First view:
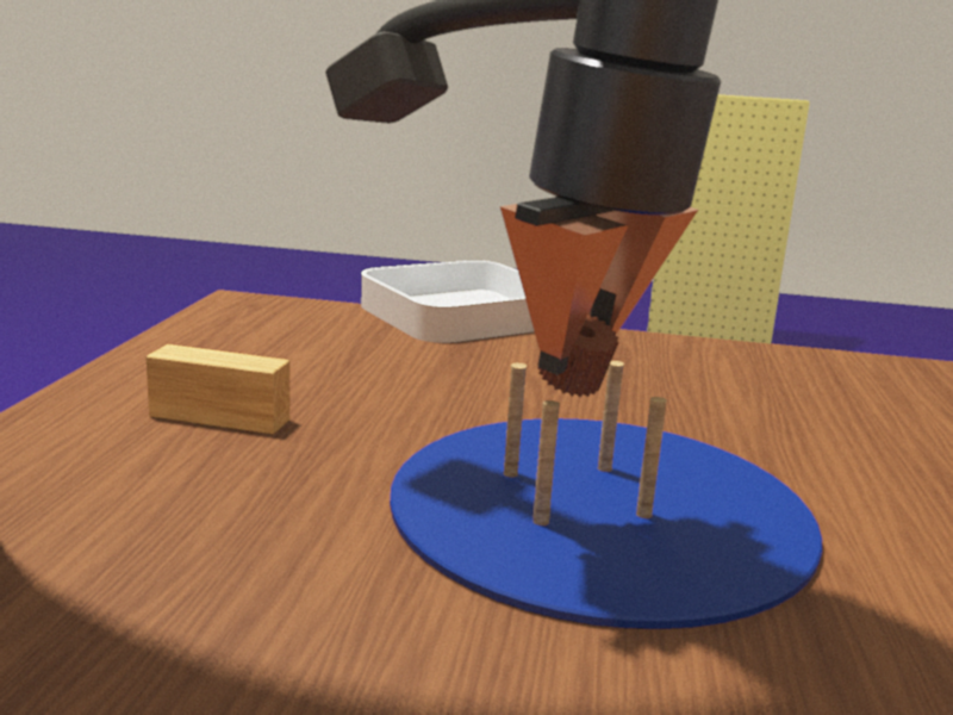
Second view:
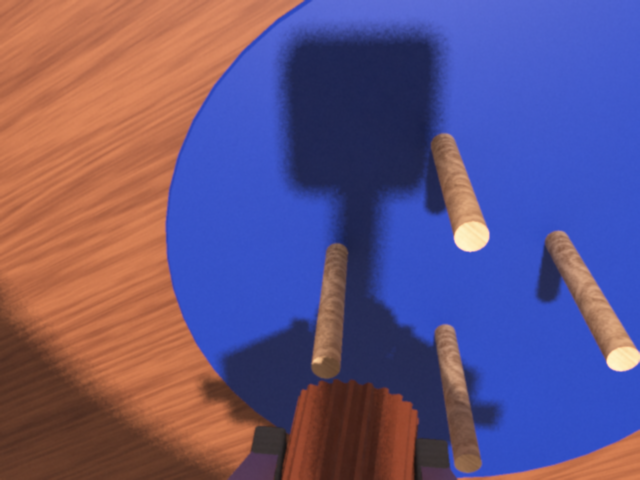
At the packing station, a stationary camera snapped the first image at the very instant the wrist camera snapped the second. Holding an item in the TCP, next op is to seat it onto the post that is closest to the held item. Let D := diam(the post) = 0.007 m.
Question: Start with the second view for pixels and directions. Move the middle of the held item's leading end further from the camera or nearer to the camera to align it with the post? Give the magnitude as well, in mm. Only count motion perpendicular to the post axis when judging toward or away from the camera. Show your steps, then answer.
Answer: The second view: leading end at [357, 409], post at [325, 367]
The first view: leading end at [569, 376], post at [551, 403]
Let g be the gap along the axis, d the offset away from the second view's camera, and s the offset to the right in the second view
s ≈ 8.1 mm
In the second view it looks 8.6 mm out along the axis: 0.66 g + 0.75 d - 0.03 s = 8.6
In the first view it looks 11.9 mm out along the axis: 0.94 g - 0.19 d + 0.29 s = 11.9
Solving: g = 10.6 mm, d = 2.4 mm
=> 2.4 mm nearer
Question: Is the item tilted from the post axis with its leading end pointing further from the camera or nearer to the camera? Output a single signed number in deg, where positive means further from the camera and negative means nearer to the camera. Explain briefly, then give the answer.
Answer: Leading end at [357, 409]
10 mm back along its center line: [351, 452]
If it were straight, that would be at [356, 444]
The difference has a component of 10.8 px further from the camera
At about 3.25 px/mm, that's 10.8 / 3.25 = 3.3 mm
Its back end leans asin(3.3 / 10) = 19° that way, so its leading end points nearer to the camera
=> -19
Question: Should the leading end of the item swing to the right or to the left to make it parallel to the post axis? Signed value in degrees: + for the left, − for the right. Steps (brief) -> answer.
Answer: Leading end at [357, 409]
10 mm back along its center line: [351, 452]
If it were straight, that would be at [356, 444]
The difference has a component of 4.8 px to the left
At about 4.66 px/mm, that's 4.8 / 4.66 = 1.0 mm
Its back end leans asin(1.0 / 10) = 6° that way, so its leading end points to the right
=> 6
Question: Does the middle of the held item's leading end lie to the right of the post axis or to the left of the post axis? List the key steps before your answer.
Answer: Leading end at [357, 409], post at [325, 367]
Gap along the axis ≈ 10.7 mm
Pushed straight on, it lands at [358, 377]
Its miss has a component of 33.2 px to the right
Scale that way ≈ 4.11 px/mm
Offset = 33.2 / 4.11 = 8.1 mm
=> Right
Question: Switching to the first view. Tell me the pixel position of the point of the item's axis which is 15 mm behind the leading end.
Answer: [580, 347]
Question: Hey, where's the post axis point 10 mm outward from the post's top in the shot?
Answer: [553, 380]
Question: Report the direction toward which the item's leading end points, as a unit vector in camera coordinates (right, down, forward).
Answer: [-0.25, 0.79, 0.56]
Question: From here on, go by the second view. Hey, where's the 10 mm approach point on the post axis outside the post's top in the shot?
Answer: [322, 397]
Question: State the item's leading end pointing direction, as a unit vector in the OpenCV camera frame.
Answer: [0.19, -0.73, 0.65]
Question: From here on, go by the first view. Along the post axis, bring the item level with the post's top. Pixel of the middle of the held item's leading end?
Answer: [567, 399]
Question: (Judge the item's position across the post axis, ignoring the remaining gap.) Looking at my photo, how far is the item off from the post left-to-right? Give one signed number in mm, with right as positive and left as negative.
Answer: +6.4 mm
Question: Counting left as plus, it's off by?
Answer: -6.4 mm
